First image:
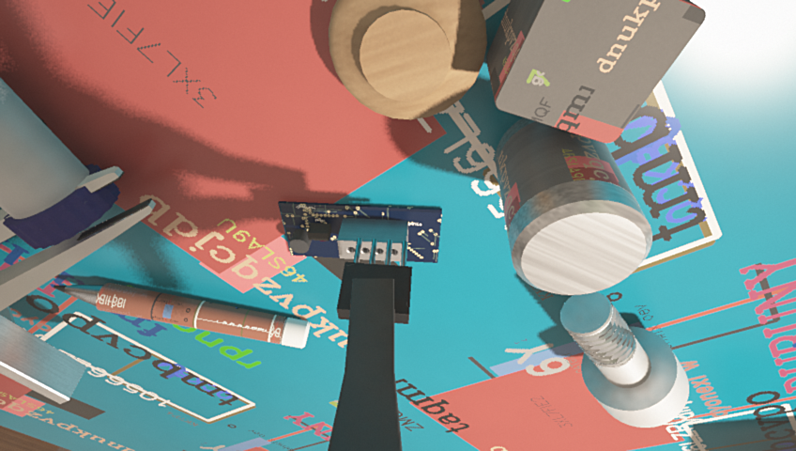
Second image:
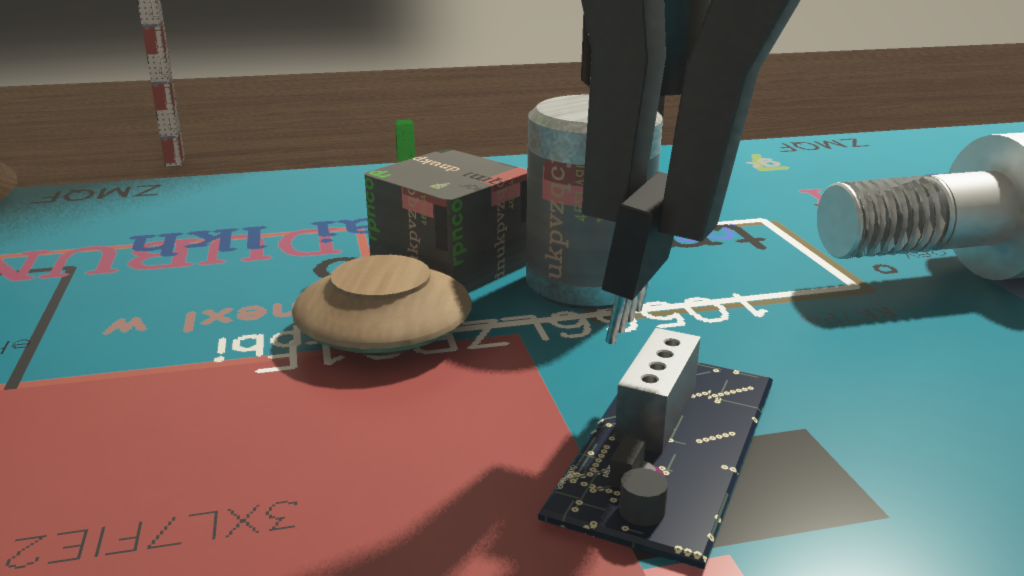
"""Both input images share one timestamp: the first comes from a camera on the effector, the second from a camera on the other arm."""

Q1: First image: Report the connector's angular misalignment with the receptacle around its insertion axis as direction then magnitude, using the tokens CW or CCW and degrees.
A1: CW 2
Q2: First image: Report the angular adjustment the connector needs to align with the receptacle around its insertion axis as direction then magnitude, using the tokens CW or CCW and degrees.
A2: CCW 2
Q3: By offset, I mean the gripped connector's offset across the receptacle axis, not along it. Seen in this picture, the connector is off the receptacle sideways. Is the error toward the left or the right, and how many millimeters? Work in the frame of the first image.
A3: Toward the right, 3 mm
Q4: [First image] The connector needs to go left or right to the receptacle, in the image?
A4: Left
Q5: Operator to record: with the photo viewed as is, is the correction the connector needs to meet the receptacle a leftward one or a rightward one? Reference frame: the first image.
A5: Leftward
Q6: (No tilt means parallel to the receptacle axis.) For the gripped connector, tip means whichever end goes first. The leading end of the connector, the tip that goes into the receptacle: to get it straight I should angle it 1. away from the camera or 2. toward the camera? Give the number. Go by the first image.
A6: 1
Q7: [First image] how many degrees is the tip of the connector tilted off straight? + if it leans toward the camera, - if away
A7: +9°
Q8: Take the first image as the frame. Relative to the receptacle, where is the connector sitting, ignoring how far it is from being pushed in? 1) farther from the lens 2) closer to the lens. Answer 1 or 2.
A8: 2
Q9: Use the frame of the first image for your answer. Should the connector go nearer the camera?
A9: No
